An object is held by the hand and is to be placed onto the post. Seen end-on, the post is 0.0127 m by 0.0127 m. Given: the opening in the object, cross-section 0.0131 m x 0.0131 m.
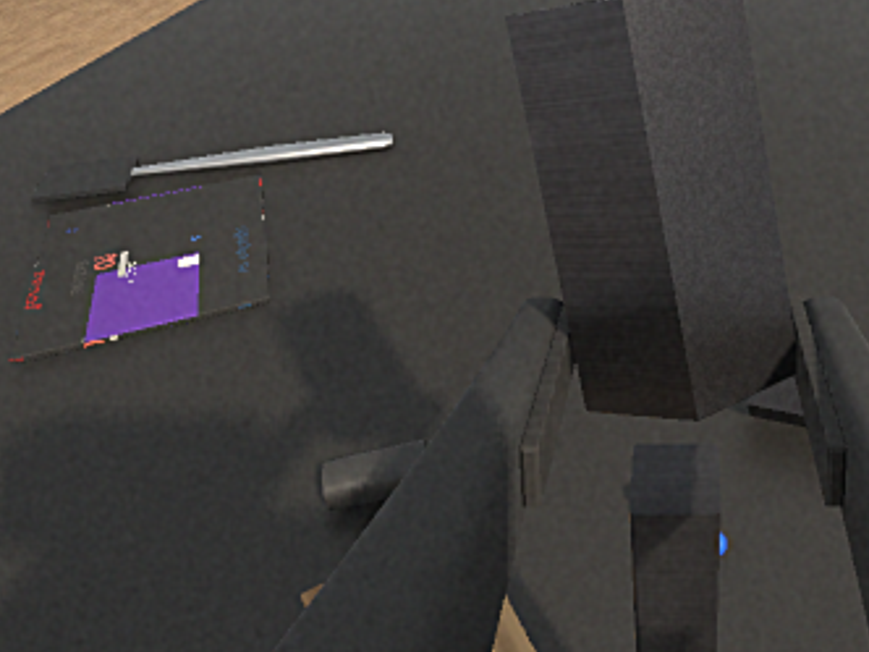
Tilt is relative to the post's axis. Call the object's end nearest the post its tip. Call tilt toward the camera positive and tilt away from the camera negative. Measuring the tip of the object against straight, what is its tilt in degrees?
+19°

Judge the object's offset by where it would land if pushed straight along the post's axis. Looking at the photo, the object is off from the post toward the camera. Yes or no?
Yes

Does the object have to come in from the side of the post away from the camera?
No

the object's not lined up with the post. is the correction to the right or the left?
to the left

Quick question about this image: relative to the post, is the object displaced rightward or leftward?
It's displaced rightward.

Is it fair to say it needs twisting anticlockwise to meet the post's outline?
Yes

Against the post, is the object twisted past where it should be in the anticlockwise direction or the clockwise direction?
clockwise

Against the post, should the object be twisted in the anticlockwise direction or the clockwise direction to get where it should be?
anticlockwise

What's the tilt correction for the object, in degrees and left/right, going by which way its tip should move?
10° left
